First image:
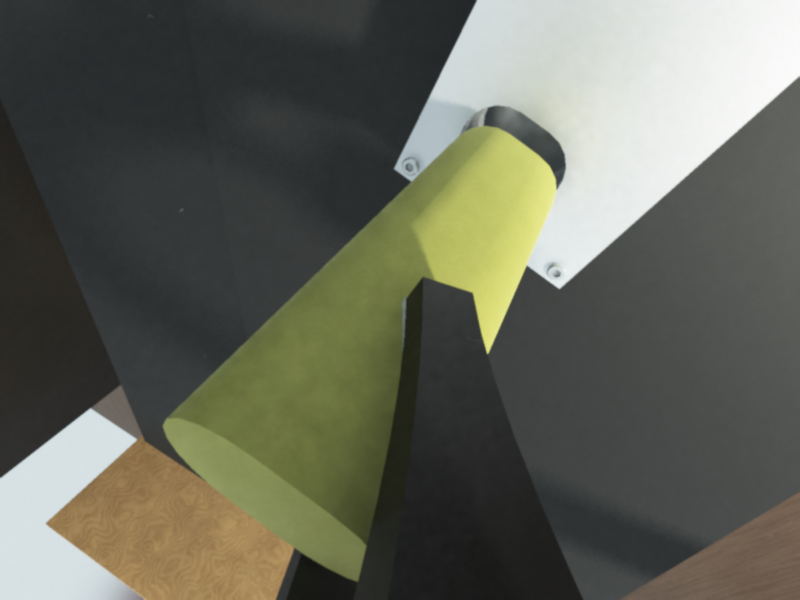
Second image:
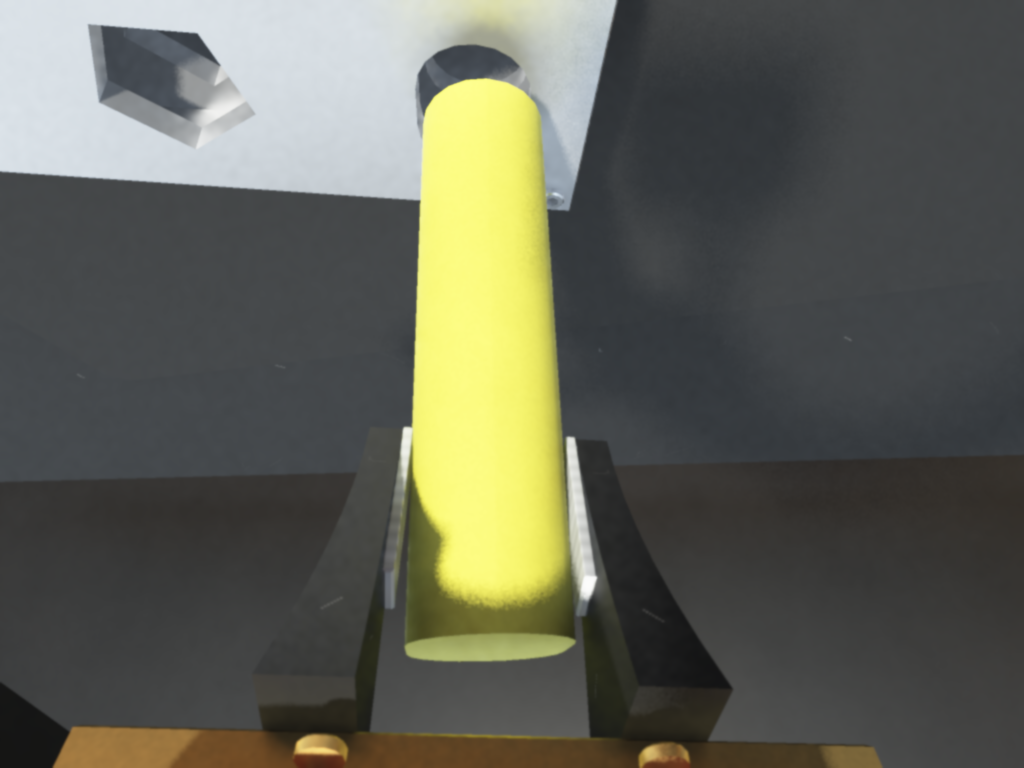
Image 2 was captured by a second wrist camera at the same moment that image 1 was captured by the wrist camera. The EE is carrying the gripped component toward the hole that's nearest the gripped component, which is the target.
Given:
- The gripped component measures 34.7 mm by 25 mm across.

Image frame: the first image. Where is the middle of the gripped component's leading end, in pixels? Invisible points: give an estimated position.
(498, 179)

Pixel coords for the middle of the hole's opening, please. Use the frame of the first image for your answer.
(509, 158)

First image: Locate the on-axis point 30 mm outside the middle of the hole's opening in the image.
(481, 195)

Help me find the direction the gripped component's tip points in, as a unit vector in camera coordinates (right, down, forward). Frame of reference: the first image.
[0.44, -0.60, 0.67]

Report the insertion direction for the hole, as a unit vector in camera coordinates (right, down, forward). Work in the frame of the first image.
[0.43, -0.56, 0.71]

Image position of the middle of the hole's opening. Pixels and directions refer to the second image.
(472, 111)

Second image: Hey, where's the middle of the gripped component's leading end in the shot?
(481, 145)

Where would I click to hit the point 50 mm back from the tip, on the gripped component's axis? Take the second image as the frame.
(484, 342)

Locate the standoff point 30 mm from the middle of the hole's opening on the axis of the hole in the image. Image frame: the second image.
(465, 216)

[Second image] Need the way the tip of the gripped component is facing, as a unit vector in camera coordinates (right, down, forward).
[-0.03, -0.89, 0.45]

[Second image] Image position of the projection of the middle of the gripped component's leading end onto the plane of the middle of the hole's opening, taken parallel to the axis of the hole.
(483, 108)

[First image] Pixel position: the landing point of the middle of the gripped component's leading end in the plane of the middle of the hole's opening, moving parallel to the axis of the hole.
(507, 167)

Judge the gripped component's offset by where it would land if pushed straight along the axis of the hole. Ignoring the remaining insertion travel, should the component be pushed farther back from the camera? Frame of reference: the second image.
Yes.

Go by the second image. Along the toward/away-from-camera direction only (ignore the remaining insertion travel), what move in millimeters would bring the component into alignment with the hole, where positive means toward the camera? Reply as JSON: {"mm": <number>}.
{"mm": -1.2}

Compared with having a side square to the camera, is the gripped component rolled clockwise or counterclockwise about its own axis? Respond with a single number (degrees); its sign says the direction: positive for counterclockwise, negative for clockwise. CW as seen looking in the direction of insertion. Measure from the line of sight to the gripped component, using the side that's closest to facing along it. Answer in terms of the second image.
-4

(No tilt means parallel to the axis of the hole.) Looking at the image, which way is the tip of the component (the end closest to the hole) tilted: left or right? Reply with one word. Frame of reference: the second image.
left

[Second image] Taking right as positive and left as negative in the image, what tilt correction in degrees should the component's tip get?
3°

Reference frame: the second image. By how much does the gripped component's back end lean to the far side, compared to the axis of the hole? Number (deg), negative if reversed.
-1

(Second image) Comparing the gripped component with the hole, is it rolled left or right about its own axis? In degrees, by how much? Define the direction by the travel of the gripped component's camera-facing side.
Right, 1 deg
